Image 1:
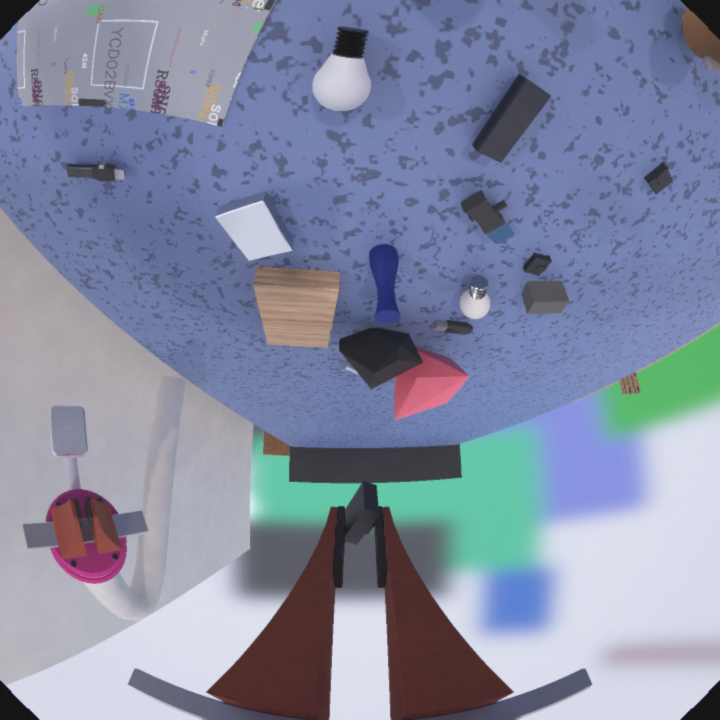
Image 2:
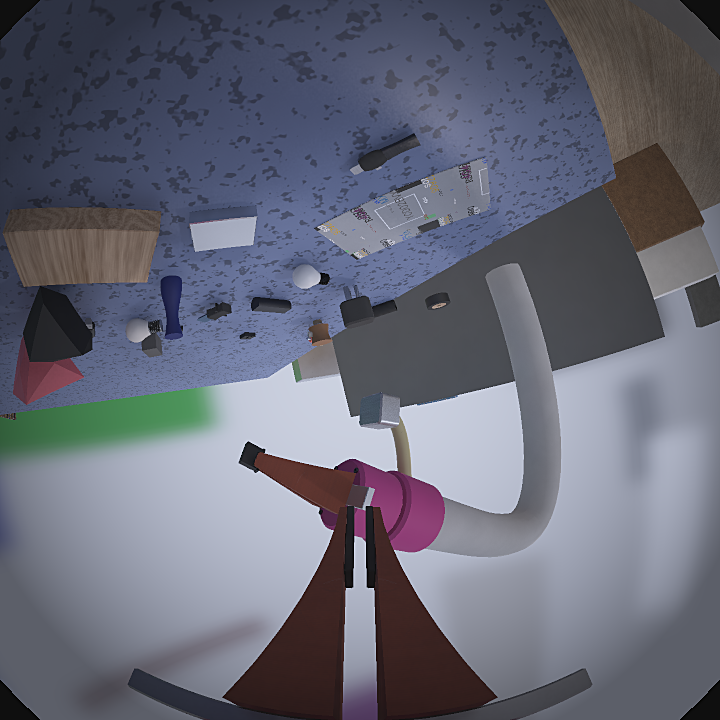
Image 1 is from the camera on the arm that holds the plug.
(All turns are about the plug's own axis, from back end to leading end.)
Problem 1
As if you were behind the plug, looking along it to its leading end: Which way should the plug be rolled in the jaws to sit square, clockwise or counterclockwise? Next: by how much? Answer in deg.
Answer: 24° counterclockwise

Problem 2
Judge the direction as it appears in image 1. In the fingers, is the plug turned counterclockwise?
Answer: No

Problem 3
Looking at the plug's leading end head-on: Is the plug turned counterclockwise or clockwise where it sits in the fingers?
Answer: Counterclockwise
